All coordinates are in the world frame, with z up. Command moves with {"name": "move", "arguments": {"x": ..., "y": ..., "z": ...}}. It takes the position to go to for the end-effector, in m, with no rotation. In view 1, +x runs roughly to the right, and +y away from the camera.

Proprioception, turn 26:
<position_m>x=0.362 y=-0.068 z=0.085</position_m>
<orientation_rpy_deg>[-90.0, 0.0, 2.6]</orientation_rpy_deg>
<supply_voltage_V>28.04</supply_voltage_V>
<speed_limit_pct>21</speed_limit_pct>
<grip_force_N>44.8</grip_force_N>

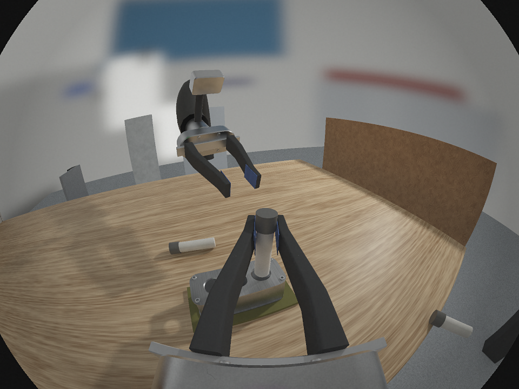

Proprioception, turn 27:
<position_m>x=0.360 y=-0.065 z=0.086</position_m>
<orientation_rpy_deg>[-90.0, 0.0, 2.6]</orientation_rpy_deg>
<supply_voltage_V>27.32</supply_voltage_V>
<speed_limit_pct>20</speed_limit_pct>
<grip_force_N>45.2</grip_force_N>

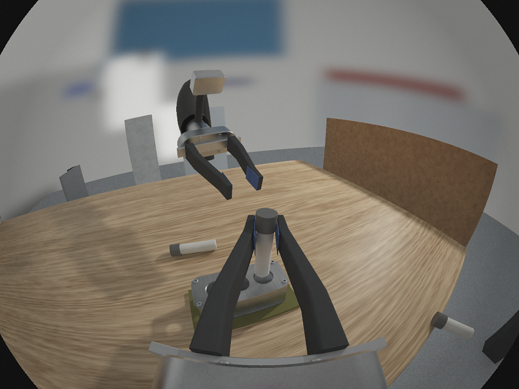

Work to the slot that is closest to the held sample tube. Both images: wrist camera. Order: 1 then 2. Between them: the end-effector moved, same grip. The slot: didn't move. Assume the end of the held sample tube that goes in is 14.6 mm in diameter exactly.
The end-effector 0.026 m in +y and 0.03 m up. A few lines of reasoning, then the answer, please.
Now at x=0.360 y=-0.065 z=0.086
Move by x=0.000 y=0.026 z=0.030
x: 0.360 + 0.000 = 0.360
y: -0.065 + 0.026 = -0.039
z: 0.086 + 0.030 = 0.116
=> {"name": "move", "arguments": {"x": 0.360, "y": -0.039, "z": 0.116}}
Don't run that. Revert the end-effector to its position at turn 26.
{"name": "move", "arguments": {"x": 0.362, "y": -0.068, "z": 0.085}}
